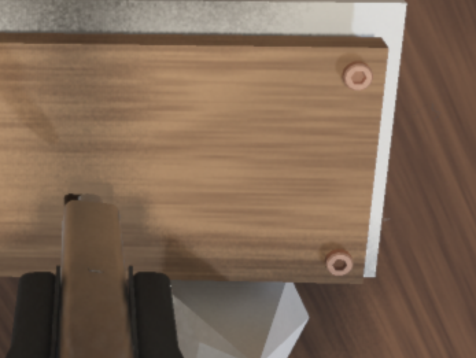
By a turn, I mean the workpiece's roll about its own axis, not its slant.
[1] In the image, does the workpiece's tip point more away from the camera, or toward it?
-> Away

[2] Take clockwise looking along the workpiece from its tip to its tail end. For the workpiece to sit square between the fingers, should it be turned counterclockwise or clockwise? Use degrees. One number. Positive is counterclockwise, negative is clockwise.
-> -7
